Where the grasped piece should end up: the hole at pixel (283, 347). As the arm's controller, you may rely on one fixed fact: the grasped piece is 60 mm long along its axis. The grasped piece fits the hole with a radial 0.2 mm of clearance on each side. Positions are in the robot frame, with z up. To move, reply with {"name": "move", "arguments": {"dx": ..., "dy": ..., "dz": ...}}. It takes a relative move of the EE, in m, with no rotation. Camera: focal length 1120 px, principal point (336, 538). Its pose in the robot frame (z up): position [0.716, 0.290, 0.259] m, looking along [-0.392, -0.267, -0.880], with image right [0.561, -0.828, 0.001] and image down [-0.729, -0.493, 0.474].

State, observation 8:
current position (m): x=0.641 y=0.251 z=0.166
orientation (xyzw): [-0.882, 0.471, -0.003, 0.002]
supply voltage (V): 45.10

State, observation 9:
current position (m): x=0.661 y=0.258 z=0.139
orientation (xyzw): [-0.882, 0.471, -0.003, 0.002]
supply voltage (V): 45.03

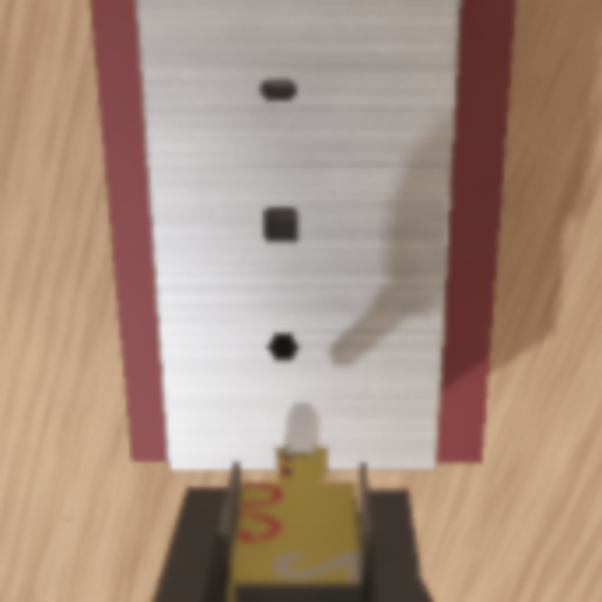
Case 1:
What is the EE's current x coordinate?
0.661
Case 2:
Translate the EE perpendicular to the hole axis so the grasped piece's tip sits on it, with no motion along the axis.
{"name": "move", "arguments": {"dx": 0.004, "dy": 0.006, "dz": 0.000}}
